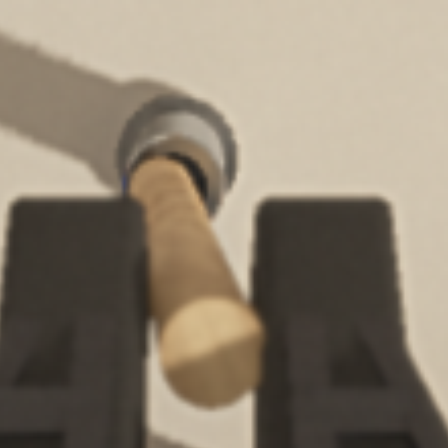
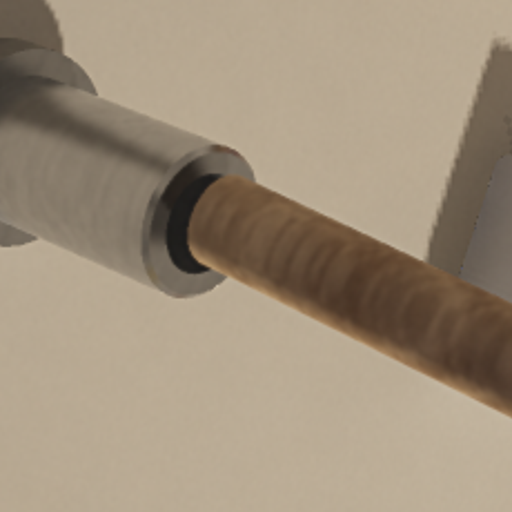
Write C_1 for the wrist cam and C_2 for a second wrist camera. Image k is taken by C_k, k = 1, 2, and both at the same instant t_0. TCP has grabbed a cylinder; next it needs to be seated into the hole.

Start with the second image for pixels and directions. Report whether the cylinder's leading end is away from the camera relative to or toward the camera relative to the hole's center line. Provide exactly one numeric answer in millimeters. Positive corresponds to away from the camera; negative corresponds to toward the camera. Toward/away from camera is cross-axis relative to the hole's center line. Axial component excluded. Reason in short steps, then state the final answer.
Tip at [221, 219], hole at [205, 224]
Gap along the axis ≈ 2.3 mm
Pushed straight in, it lands at [198, 209]
Its miss has a component of 11.4 px toward the camera
Scale that way ≈ 9.73 px/mm
Offset = 11.4 / 9.73 = 1.2 mm
Answer: -1.2
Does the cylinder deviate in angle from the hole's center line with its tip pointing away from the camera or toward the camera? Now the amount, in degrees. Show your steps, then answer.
If it were straight, the cylinder would be seen about 48° from end-on
It's seen about 53° from end-on
Its tail end leans 53 - 48 = 5° away from the camera, so its tip points toward the camera
Answer: Toward, 5°
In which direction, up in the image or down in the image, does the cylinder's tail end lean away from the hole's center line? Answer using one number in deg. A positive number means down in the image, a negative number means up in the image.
3
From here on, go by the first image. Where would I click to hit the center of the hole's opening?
[174, 187]
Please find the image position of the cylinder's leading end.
[160, 190]
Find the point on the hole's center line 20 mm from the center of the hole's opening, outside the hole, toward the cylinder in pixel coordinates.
[169, 228]
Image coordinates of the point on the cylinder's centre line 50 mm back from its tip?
[208, 341]
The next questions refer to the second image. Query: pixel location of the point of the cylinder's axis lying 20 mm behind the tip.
[445, 328]
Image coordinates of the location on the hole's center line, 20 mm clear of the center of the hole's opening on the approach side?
[417, 312]
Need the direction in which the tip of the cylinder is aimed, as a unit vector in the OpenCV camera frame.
[-0.80, -0.39, 0.47]
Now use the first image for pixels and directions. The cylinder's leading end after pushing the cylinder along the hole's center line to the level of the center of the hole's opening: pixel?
[161, 186]
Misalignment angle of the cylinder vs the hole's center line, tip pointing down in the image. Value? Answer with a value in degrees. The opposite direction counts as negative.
0
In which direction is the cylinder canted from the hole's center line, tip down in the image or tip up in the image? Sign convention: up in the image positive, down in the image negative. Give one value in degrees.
0
